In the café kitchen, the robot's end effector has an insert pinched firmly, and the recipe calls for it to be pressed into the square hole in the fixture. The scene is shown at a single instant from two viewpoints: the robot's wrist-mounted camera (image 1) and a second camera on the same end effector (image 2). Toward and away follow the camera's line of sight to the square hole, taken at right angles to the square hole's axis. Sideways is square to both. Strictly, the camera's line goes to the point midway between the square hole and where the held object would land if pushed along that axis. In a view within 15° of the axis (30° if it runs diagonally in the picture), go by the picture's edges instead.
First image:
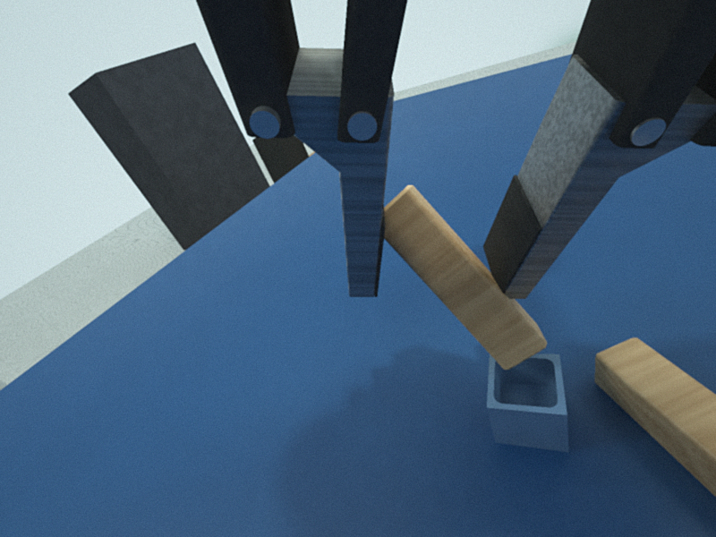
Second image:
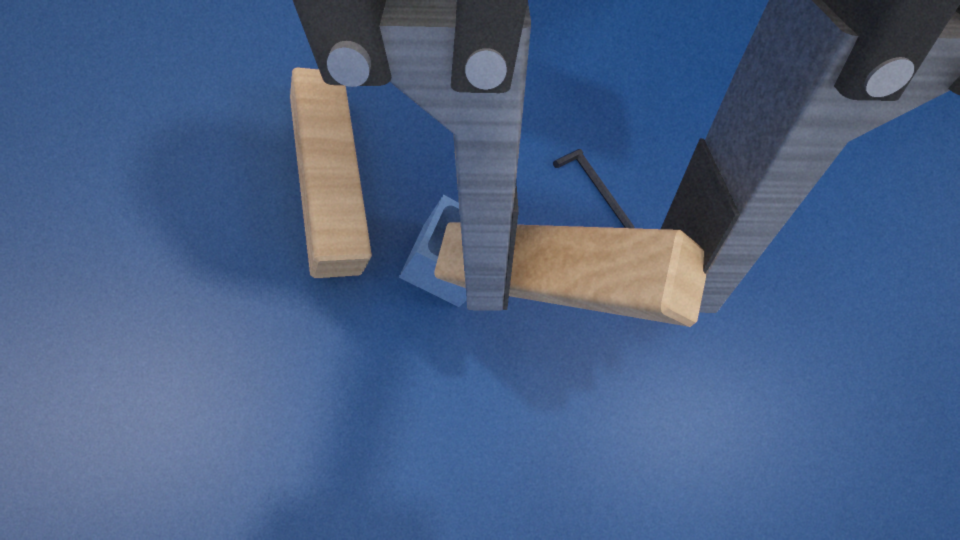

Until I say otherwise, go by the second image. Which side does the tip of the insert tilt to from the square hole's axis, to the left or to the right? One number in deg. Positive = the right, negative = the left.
-33
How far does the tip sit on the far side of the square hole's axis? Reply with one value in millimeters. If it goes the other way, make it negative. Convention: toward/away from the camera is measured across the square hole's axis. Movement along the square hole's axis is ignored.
-7.6
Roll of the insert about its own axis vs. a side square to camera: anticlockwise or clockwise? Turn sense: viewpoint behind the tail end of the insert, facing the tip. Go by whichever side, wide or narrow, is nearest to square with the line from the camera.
clockwise
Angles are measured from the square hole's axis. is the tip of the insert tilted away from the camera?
yes
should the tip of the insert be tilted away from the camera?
no
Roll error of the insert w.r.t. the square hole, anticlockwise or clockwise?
anticlockwise
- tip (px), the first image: (522, 347)
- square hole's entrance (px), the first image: (524, 380)
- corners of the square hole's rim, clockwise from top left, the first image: (495, 356), (553, 358), (558, 408), (493, 402)
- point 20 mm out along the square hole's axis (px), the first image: (517, 332)
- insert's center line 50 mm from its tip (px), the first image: (408, 222)
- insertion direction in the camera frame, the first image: [0.34, 0.78, 0.53]
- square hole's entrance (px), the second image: (463, 239)
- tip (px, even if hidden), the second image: (458, 256)
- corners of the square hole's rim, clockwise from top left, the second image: (446, 202), (498, 230), (479, 278), (424, 249)
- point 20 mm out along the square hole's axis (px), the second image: (493, 204)
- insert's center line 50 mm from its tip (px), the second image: (646, 276)
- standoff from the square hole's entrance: 4.7 mm
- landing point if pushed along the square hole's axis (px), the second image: (452, 263)
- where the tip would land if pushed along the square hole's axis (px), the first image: (523, 358)
